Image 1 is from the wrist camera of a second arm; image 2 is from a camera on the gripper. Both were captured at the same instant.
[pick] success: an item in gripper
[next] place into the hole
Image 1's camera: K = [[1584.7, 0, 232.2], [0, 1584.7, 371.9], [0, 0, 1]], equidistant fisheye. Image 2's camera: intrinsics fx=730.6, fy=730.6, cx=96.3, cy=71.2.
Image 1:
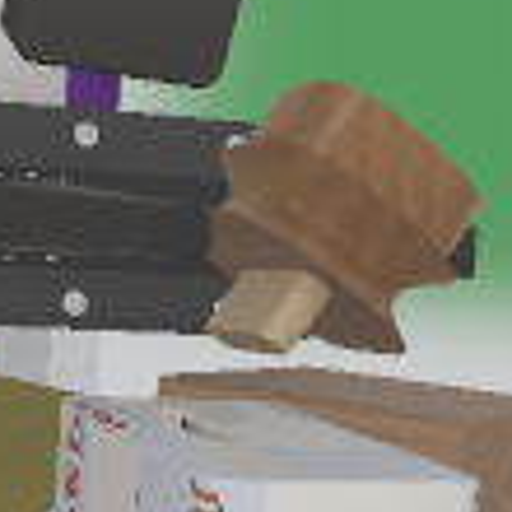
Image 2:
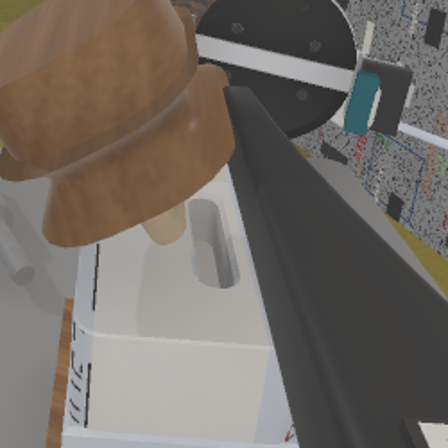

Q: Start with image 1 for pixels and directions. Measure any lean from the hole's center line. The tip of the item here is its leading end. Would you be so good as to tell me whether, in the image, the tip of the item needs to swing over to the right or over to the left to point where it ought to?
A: It needs to swing 31° over to the right.
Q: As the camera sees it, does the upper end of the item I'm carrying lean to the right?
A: Yes
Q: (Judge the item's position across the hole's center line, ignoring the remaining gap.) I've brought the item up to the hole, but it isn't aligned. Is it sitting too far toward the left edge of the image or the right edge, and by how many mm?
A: The right edge, 7 mm
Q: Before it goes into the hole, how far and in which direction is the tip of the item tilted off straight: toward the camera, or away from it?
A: 15° toward the camera
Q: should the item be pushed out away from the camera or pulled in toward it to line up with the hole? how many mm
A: pulled in toward the camera, 9 mm
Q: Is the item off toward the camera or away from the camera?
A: away from the camera
